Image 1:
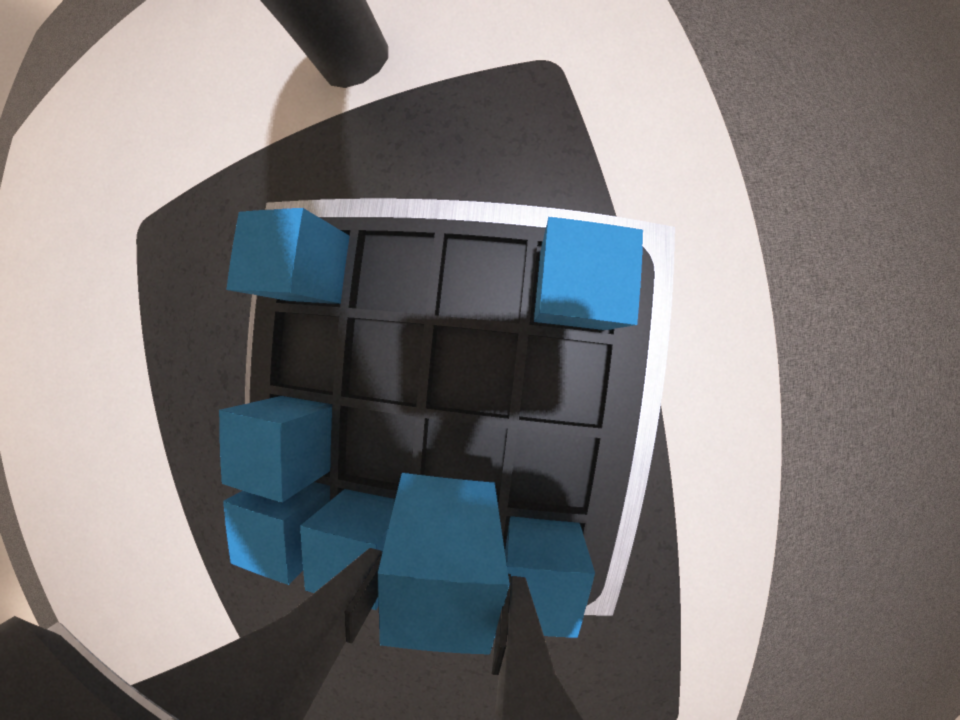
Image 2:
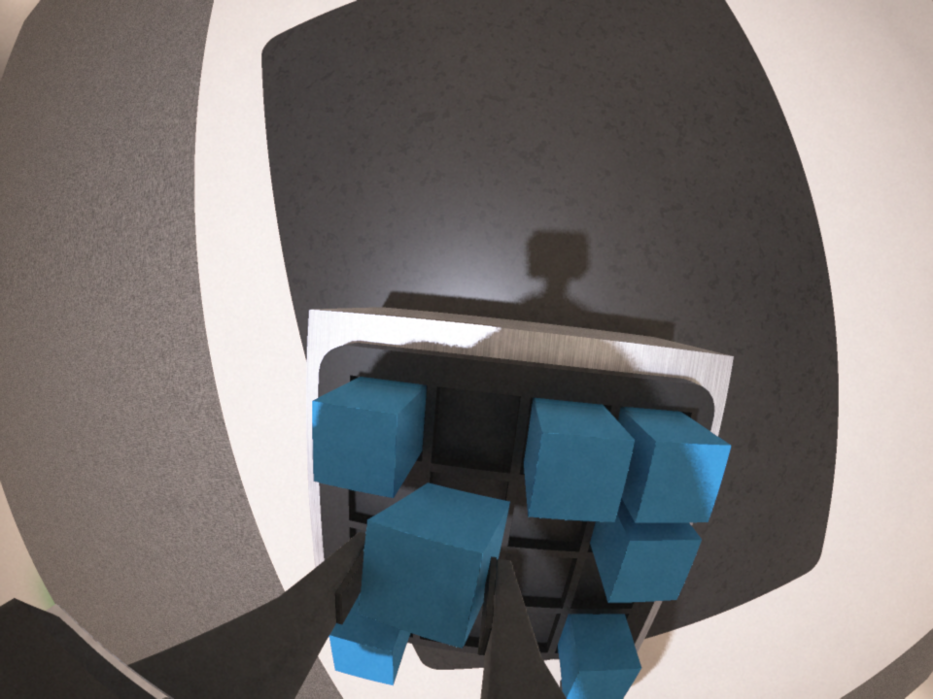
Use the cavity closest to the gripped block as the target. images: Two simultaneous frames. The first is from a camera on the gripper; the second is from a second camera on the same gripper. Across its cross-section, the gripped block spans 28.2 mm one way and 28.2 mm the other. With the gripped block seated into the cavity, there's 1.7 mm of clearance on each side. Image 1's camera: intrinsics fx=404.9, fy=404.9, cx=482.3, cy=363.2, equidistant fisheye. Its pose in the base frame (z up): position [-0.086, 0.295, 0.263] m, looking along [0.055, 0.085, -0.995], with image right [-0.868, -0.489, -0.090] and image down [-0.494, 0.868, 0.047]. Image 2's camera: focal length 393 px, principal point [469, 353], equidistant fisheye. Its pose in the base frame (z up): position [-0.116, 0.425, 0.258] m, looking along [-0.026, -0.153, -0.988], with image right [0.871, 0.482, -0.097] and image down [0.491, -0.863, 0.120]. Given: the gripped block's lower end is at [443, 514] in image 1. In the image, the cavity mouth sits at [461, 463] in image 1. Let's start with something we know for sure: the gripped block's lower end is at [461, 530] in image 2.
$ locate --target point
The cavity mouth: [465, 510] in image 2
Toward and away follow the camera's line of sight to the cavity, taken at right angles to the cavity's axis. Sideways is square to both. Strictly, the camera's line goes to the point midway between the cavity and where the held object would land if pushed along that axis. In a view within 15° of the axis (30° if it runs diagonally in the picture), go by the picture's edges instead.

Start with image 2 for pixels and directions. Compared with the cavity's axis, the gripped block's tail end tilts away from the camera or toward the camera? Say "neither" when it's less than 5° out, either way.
toward

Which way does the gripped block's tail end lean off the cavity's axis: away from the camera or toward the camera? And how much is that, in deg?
toward, 11°

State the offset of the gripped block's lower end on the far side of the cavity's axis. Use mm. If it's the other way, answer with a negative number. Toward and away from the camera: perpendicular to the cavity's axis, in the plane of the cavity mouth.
-8.9

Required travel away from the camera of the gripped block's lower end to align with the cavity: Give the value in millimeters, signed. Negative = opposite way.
8.9

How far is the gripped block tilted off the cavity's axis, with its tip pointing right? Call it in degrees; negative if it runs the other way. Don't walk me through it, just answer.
10

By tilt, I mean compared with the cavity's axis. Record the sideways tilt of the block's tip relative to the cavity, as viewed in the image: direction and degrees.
Right, 10°
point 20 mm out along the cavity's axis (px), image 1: [453, 480]
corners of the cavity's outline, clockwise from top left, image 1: [424, 417], [507, 428], [498, 506], [418, 494]
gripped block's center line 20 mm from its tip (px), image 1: [441, 556]
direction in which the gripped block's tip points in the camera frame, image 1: [-0.05, -0.26, 0.96]
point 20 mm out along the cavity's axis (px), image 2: [459, 536]
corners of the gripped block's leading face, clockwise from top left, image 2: [428, 482], [510, 501], [494, 576], [416, 555]
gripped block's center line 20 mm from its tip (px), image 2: [443, 553]
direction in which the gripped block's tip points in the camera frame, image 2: [0.23, 0.10, 0.97]
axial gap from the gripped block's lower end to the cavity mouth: 29.4 mm
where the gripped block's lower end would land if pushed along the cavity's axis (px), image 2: [469, 492]
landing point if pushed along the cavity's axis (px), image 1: [457, 484]
